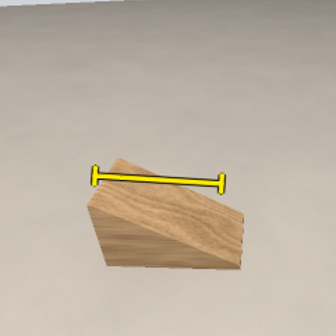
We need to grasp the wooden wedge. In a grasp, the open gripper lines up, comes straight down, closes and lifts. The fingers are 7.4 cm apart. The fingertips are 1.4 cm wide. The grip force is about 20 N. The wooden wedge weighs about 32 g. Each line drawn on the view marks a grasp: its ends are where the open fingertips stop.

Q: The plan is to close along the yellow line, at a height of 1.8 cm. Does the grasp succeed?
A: No.
